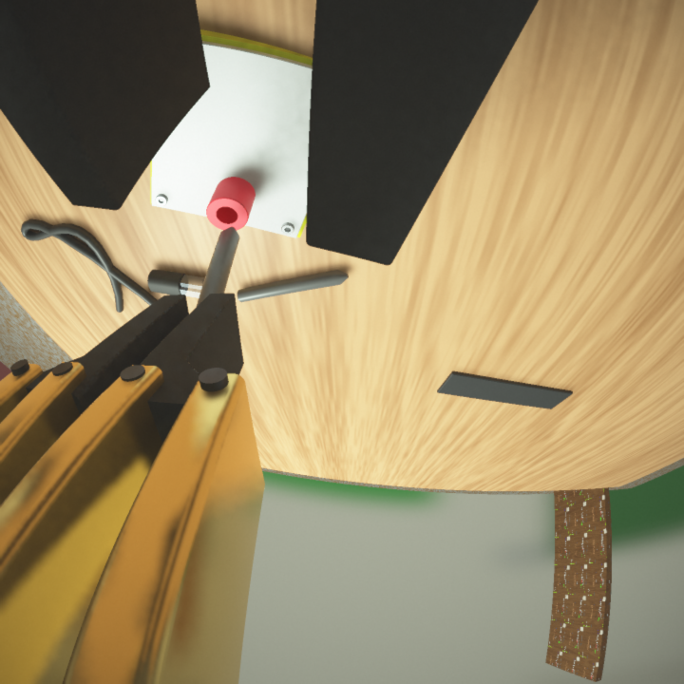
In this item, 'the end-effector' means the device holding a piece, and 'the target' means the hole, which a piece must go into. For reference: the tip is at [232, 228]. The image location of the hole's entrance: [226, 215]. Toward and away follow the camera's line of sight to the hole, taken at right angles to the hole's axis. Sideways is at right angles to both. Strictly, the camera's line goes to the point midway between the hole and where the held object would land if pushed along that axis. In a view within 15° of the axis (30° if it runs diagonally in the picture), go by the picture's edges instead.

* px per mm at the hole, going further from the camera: 1.9
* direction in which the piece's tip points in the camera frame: [0.02, -0.86, 0.51]
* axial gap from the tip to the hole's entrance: 0.0062 m
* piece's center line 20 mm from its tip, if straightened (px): [220, 266]
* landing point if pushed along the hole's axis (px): [235, 218]

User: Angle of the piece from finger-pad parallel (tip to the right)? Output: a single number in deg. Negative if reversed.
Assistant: 0

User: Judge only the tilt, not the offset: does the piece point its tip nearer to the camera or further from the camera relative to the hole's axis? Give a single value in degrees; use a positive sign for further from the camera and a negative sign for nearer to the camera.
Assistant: 0

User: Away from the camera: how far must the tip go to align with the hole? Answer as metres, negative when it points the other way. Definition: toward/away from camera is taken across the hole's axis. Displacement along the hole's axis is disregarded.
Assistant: -0.0001
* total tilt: 0 deg
